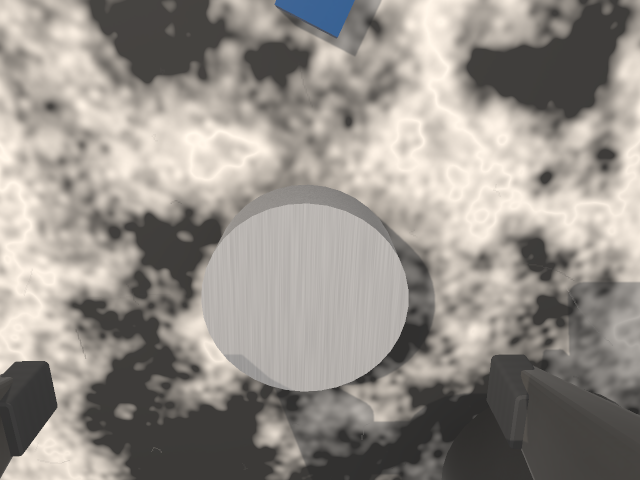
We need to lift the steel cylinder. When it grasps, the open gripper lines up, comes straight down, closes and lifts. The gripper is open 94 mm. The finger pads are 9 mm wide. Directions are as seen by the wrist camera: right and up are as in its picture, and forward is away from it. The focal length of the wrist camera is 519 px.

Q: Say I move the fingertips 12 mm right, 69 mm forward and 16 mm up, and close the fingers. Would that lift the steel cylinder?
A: Yes.
